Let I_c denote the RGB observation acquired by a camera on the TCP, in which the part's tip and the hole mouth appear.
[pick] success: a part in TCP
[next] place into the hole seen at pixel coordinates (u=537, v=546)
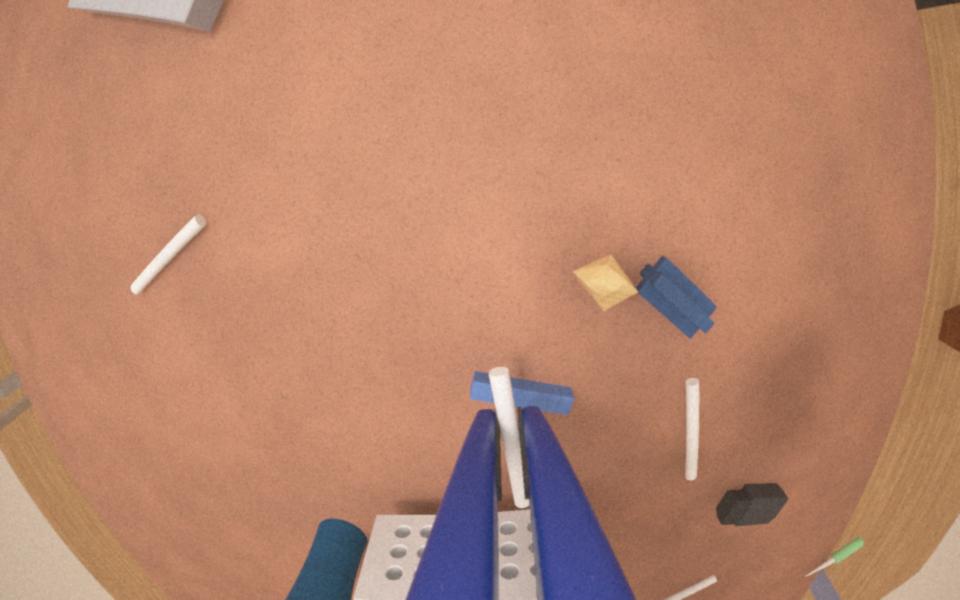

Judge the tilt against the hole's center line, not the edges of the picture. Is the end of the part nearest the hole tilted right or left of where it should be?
right
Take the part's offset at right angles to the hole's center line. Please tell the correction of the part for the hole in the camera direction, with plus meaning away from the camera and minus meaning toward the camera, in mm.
-5.9 mm
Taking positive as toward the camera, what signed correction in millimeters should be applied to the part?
+5.9 mm
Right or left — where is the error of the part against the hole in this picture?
Left
